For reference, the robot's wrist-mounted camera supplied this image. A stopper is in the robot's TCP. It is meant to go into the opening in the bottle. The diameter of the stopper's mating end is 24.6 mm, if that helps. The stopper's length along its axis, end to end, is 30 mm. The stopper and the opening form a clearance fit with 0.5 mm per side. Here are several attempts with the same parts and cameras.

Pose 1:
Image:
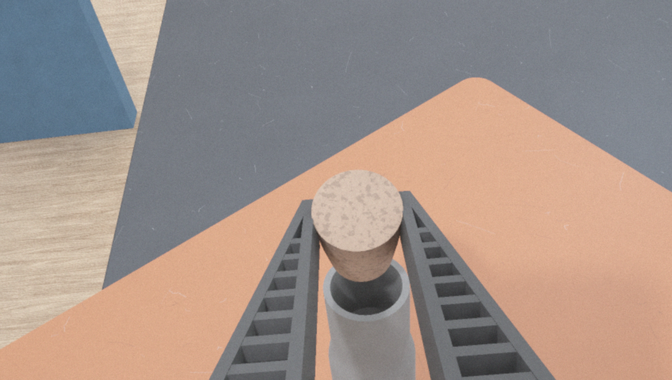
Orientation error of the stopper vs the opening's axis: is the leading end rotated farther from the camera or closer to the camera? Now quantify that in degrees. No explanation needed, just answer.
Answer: 18° farther
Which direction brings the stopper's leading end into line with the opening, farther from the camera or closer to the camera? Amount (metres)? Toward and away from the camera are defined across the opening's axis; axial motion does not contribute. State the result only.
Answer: 0.0024 m farther
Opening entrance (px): x=366, y=285
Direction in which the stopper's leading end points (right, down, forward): [0.07, 0.48, 0.87]

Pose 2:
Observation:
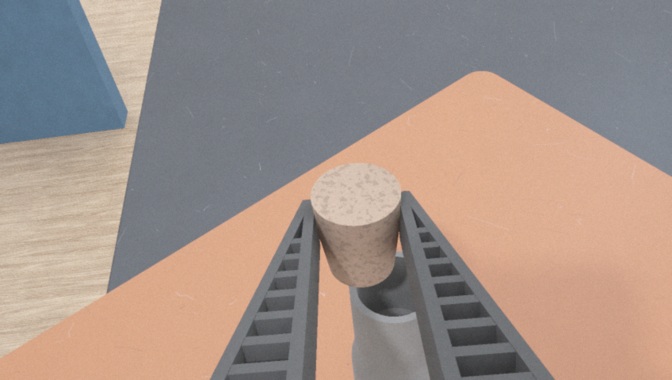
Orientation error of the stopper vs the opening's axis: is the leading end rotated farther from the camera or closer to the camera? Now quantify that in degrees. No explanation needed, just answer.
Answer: 0°
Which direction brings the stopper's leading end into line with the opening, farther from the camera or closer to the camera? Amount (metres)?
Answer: 0.0020 m farther
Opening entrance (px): x=393, y=285
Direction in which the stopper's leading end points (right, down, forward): [0.09, 0.72, 0.68]

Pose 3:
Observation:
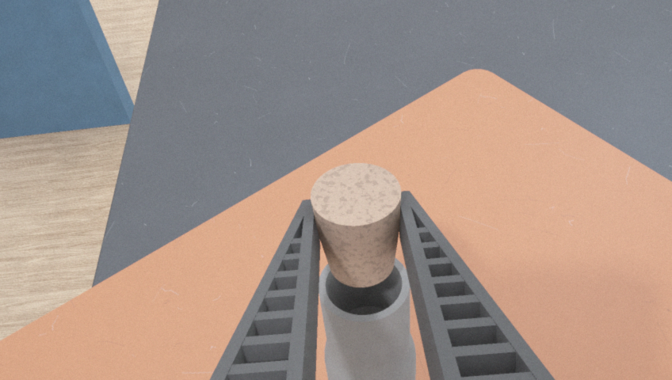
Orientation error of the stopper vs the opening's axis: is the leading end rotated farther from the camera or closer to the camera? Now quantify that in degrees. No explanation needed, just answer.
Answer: 0°
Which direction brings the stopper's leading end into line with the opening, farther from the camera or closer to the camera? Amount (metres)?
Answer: 0.0000 m
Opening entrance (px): x=363, y=283
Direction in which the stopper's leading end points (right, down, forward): [0.09, 0.72, 0.68]

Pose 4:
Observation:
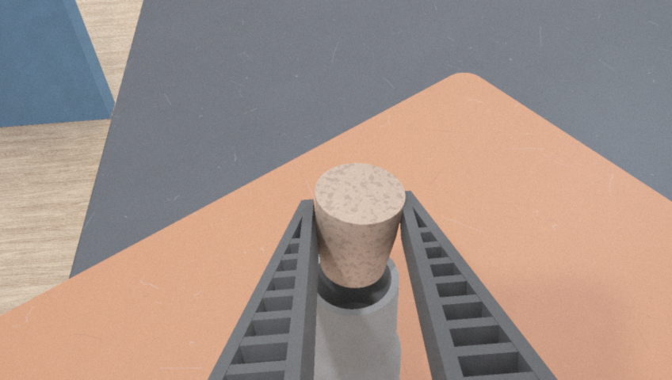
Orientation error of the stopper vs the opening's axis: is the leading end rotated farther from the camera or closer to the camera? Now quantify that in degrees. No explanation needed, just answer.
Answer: 1° closer
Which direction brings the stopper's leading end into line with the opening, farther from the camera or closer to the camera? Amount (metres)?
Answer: 0.0001 m closer
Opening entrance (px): x=352, y=277
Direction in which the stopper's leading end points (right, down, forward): [-0.05, 0.74, 0.67]

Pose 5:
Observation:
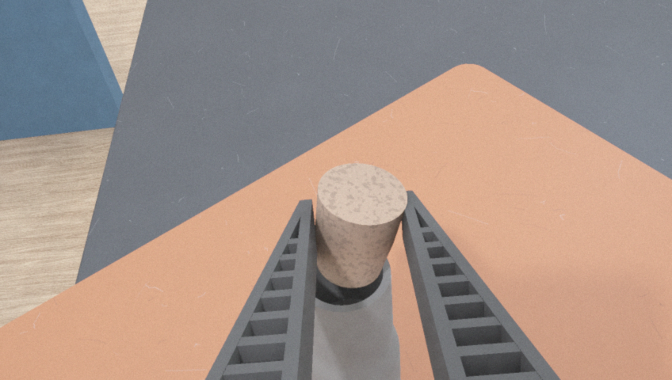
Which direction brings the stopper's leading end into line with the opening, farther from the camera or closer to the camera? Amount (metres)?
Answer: 0.0012 m closer
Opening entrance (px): x=343, y=273
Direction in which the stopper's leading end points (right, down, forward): [-0.11, 0.73, 0.67]

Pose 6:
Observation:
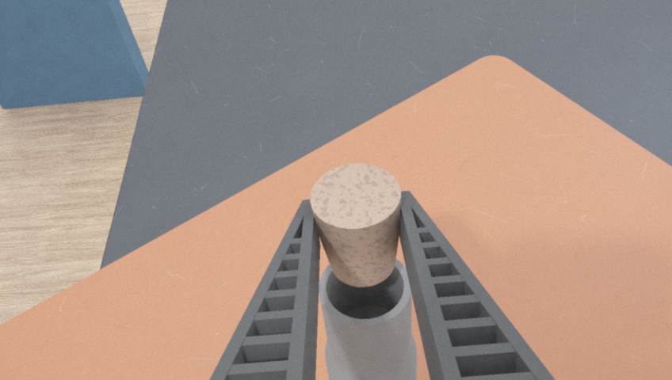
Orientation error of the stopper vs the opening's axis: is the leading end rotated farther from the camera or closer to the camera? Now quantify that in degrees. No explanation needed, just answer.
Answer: 0°
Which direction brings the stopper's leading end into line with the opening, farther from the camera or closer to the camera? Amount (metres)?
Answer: 0.0032 m closer
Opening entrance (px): x=364, y=285
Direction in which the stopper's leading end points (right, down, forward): [0.11, 0.70, 0.71]

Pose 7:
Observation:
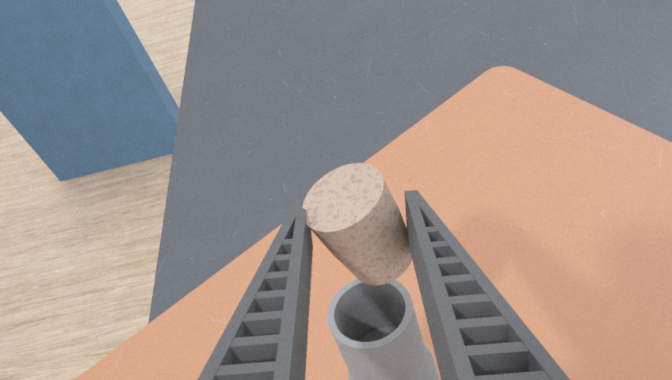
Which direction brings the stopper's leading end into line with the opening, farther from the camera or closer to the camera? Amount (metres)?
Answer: 0.0022 m farther
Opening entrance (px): x=369, y=310
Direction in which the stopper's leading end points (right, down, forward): [0.44, 0.65, 0.62]
